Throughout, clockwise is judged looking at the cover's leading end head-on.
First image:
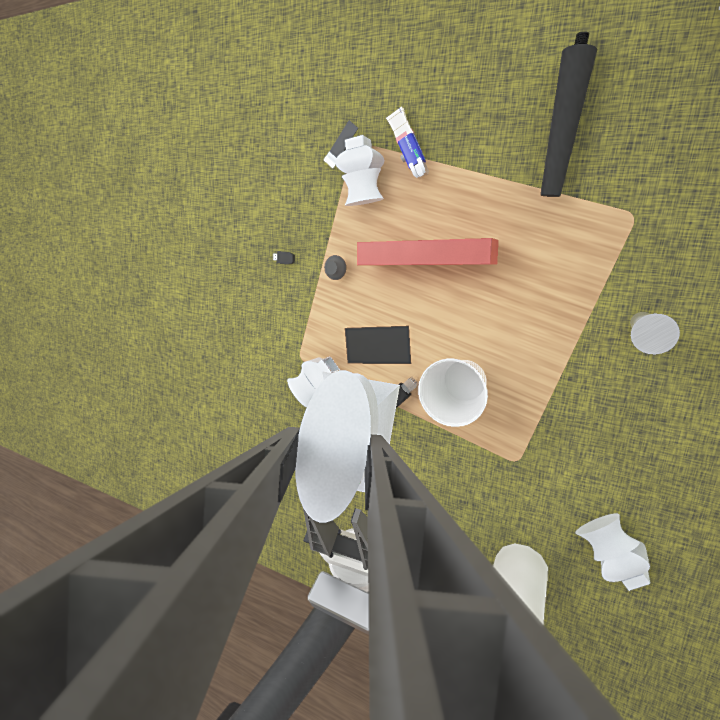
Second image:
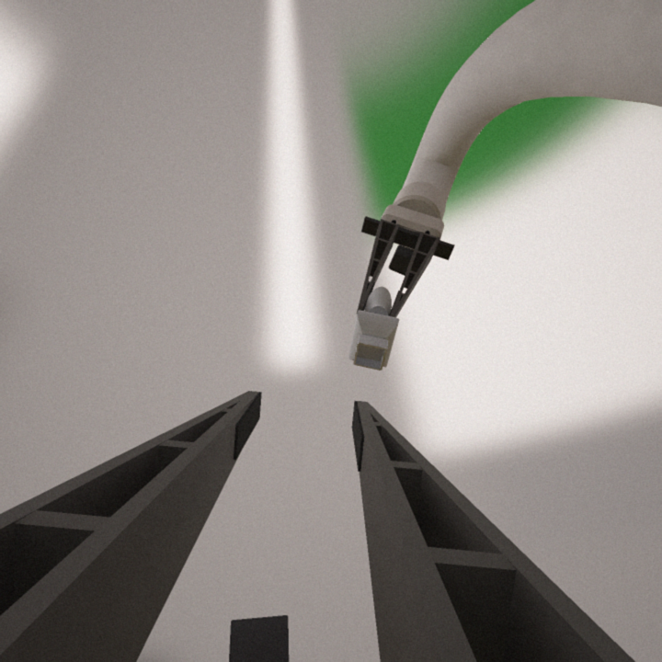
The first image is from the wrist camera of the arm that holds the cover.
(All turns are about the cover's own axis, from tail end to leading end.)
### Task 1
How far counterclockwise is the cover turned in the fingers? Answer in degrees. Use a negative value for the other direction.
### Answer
4.8
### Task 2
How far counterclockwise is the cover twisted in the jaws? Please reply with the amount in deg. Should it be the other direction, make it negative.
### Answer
4.8
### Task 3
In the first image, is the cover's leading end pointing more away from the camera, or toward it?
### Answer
Away
